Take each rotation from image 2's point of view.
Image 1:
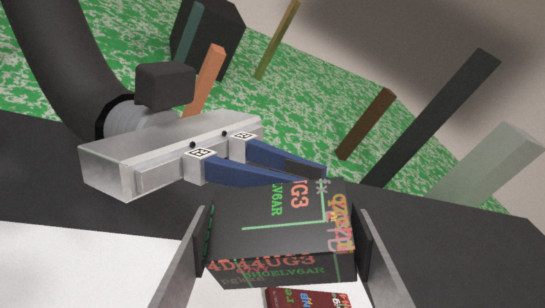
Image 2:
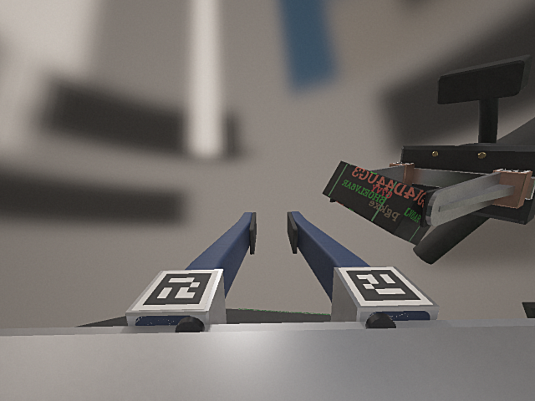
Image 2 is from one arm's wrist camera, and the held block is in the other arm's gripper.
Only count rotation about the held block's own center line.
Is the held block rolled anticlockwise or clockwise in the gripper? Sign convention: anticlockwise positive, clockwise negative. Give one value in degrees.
-12
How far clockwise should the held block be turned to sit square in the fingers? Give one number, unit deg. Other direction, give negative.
-12
